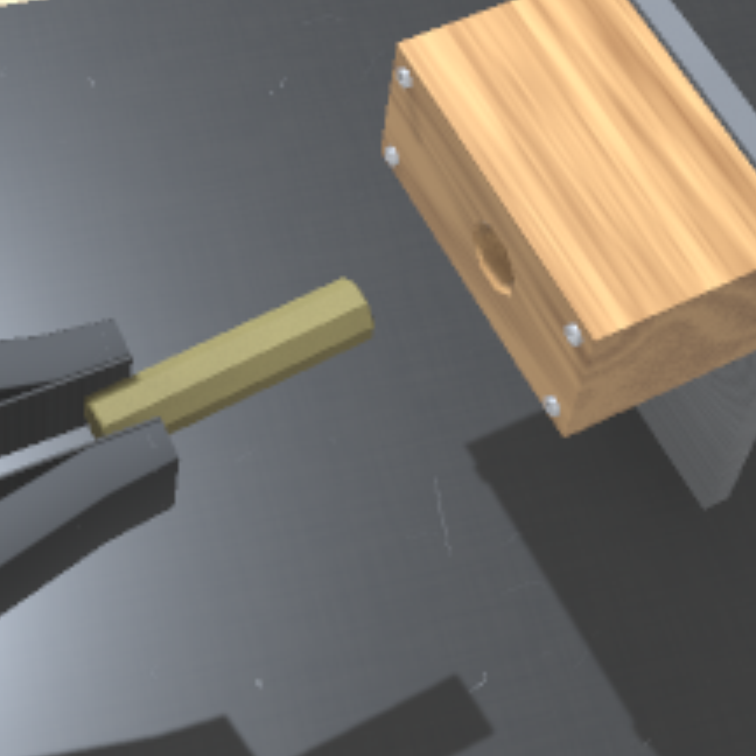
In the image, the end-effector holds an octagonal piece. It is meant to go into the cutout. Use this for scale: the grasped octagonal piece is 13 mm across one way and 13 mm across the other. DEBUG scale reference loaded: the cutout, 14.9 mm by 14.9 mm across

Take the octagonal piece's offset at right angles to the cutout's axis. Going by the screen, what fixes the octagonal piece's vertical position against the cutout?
Bring it lower

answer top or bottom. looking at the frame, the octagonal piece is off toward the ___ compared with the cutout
top

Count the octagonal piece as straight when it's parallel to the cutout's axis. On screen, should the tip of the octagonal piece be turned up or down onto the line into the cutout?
down

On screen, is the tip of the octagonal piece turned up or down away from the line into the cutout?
up
